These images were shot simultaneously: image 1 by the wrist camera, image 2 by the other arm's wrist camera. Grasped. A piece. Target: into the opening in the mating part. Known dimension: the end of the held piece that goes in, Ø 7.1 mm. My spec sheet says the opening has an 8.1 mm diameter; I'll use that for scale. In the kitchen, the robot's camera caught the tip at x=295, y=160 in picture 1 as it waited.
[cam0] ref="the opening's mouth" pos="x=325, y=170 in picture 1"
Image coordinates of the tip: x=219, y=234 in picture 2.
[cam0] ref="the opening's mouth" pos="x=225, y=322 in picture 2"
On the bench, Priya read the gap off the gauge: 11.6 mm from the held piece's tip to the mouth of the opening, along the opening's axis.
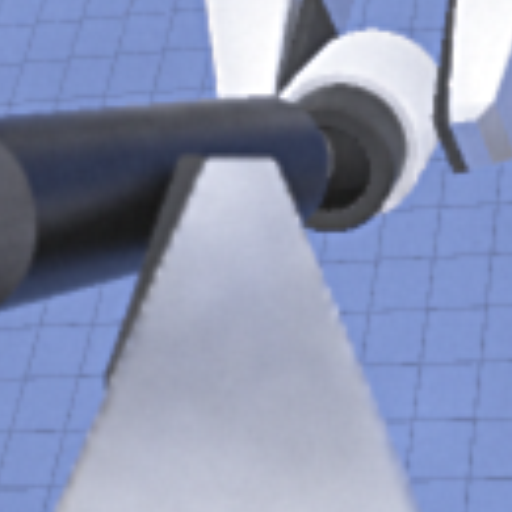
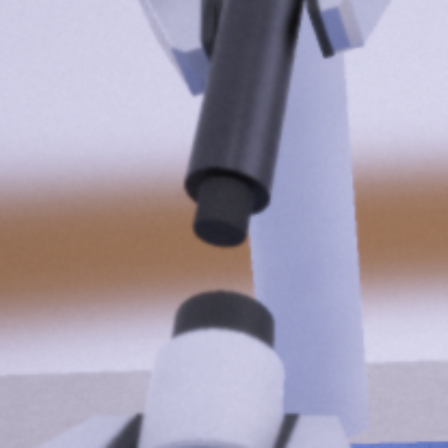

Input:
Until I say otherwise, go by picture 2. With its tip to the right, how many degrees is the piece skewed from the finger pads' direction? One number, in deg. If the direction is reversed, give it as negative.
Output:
-17.2
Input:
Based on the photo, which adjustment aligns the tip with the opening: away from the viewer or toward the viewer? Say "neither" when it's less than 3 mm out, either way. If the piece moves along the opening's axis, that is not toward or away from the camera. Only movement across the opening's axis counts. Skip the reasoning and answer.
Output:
away
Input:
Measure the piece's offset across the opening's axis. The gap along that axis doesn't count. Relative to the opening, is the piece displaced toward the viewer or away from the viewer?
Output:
Toward the viewer
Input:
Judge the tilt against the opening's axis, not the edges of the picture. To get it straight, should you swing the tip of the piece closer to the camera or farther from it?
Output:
closer
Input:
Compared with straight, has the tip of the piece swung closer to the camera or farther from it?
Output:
farther
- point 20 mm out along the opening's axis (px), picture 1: x=271, y=245
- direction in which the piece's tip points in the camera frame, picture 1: [0.29, -0.01, 0.96]
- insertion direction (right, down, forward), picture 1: [0.13, -0.23, 0.96]
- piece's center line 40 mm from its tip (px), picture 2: x=263, y=9
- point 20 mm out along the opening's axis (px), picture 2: x=238, y=216
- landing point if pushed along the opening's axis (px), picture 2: x=210, y=298
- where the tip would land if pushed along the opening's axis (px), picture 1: x=325, y=122
